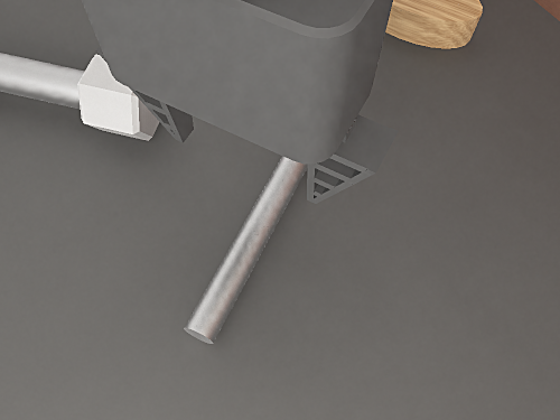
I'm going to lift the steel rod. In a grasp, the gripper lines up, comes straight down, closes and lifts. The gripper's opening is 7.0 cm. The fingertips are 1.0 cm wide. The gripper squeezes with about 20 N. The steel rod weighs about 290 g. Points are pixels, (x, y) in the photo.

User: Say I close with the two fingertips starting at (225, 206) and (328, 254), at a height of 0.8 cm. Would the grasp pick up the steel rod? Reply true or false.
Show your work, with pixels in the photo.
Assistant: Way in: clear.
The fingers overlap it by 1.0 cm from their tips.
Width at the pads: 1.7 cm
Once gripped, the pads press on it head-on.
Weight: about 290 g
Center of mass: (260, 223), 0.1 cm horizontally from the middle of where it's gripped
The pads can hold that.
Answer: true
